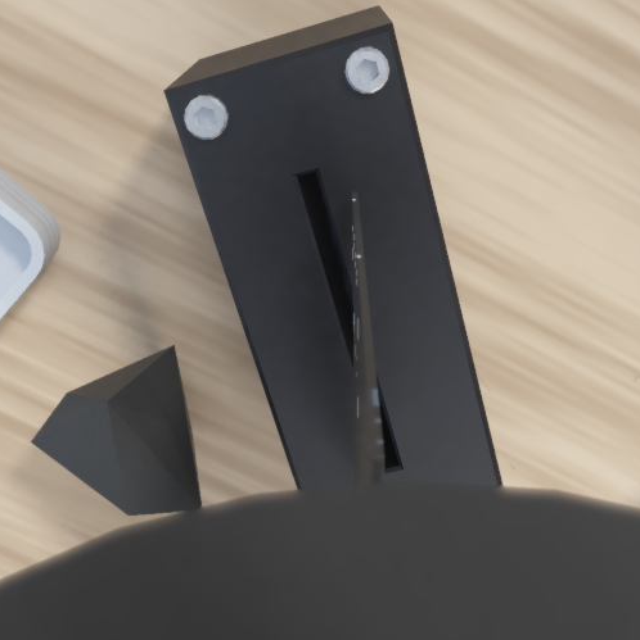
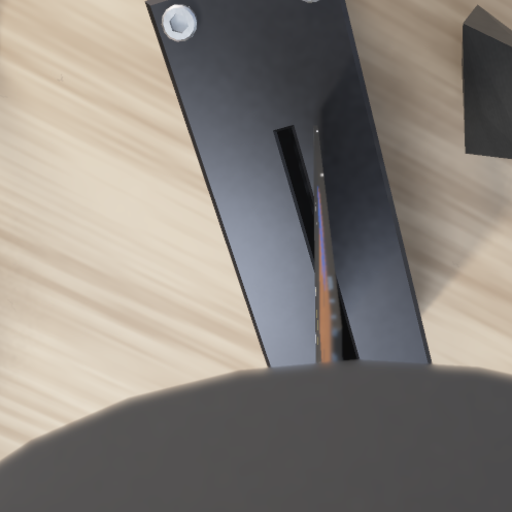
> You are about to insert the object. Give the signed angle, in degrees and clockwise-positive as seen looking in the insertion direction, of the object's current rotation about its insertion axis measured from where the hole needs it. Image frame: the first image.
+14°
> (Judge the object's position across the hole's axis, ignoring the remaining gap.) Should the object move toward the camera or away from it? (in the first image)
toward
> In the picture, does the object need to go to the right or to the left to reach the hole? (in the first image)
It needs to go to the left.
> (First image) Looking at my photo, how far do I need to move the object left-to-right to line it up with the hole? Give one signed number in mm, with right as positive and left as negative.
-0.6 mm
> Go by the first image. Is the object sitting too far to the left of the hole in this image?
No
